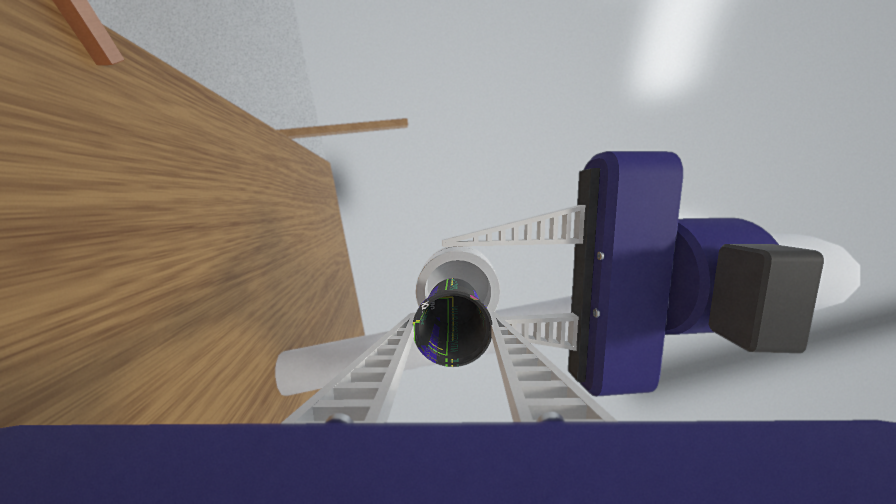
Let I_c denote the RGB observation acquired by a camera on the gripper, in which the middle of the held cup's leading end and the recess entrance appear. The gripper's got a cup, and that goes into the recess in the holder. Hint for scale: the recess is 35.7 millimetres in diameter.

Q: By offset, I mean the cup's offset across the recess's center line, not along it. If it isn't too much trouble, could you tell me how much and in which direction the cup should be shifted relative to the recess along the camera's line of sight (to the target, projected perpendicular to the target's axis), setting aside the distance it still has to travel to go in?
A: 2 mm toward the camera

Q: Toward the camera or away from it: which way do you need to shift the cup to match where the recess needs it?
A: Toward

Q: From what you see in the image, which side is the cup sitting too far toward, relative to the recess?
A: The left

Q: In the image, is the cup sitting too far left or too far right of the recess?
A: Left

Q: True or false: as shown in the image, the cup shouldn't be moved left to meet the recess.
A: True
